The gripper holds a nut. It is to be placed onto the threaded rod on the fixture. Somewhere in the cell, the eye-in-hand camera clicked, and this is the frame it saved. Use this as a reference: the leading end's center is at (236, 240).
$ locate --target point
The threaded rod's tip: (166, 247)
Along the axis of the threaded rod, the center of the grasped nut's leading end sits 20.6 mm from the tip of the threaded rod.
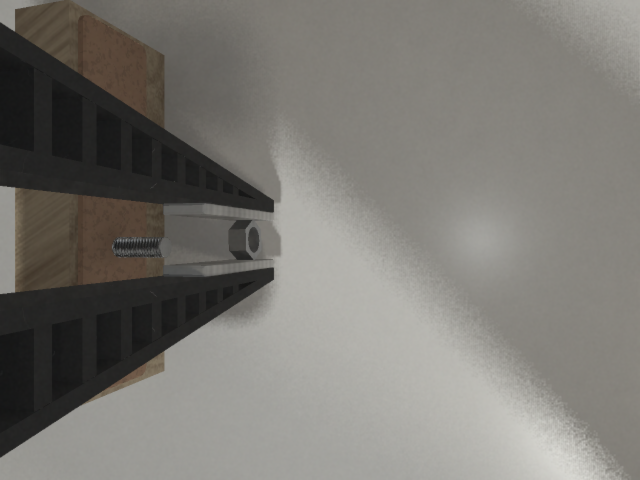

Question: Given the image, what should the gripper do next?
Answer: Move the nut 2 mm down in the image and 2 mm towards the camera. Then slide it straight on.
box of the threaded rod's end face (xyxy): [159, 237, 172, 257]
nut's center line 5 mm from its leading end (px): (253, 239)
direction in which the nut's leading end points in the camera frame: [-0.95, 0.03, 0.30]
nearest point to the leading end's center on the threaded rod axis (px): (232, 247)
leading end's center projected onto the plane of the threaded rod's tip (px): (170, 240)
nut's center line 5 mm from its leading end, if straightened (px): (253, 240)
